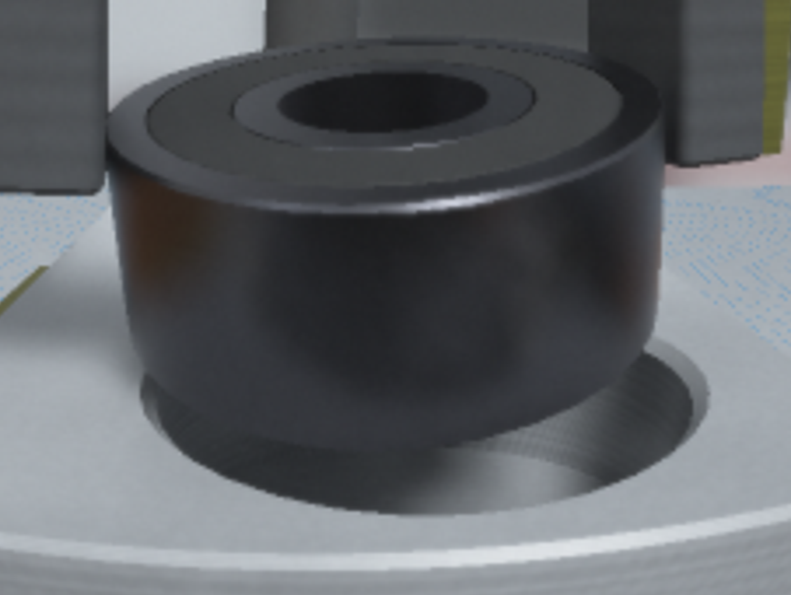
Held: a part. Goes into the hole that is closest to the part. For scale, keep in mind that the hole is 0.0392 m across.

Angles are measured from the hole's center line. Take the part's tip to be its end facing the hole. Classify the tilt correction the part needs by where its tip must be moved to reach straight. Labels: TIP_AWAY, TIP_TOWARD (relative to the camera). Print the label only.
TIP_TOWARD
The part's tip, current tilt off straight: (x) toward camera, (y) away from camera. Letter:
y
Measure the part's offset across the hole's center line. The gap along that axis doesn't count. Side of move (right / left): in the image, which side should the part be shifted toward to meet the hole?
Right
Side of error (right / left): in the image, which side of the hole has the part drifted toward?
Left
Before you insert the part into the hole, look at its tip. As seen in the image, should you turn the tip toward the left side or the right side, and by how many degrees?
The left side, 2.6 degrees
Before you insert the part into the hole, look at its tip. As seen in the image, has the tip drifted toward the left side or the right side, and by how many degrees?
The right side, 2.6 degrees
